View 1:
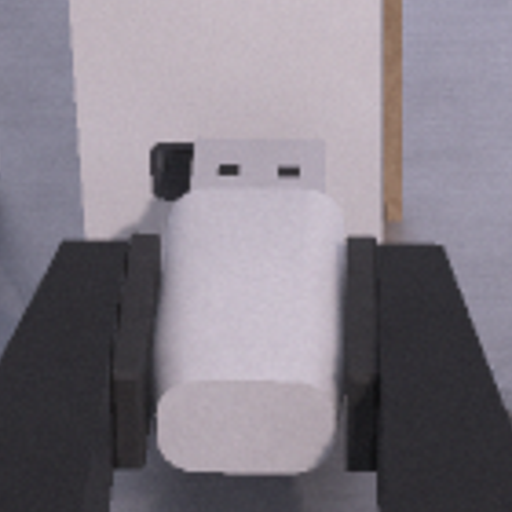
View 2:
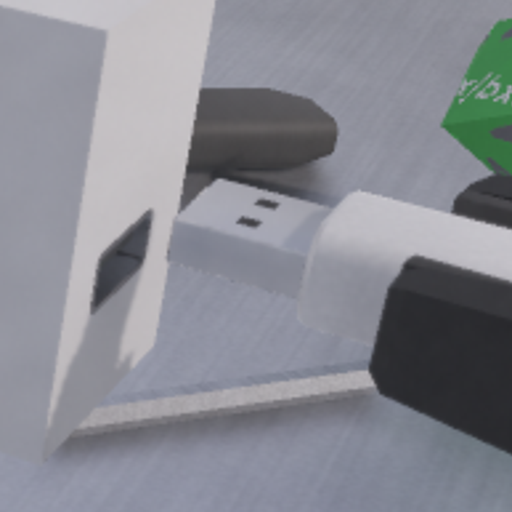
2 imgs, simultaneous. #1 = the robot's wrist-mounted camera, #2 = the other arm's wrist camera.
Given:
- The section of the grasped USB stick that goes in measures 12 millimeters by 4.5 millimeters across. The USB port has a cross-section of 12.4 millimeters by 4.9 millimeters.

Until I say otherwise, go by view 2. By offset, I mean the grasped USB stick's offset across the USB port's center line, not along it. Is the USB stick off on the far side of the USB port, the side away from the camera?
Yes
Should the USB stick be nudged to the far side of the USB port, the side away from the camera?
No
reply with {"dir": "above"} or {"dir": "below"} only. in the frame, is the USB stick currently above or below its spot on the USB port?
{"dir": "above"}
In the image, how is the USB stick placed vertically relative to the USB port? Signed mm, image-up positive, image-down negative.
+5.4 mm
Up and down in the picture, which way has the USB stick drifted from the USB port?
Up
